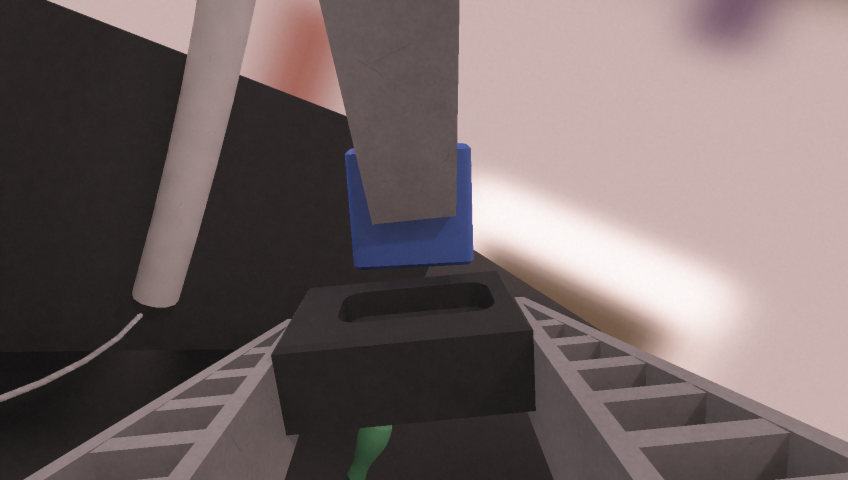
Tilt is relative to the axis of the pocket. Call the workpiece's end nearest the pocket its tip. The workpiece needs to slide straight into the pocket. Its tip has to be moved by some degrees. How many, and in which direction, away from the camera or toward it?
2 degrees, away from the camera.

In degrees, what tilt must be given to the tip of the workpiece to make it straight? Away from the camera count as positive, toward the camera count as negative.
+2°

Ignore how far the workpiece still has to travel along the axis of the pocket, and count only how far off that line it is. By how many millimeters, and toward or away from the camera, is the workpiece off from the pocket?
8.7 mm away from the camera.

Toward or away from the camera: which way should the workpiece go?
Toward the camera

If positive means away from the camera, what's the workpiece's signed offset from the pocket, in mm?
+8.7 mm

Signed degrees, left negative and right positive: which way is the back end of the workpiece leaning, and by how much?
+2°

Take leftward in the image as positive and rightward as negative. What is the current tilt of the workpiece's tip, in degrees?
2°

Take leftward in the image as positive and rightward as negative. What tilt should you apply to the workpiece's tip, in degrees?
-2°
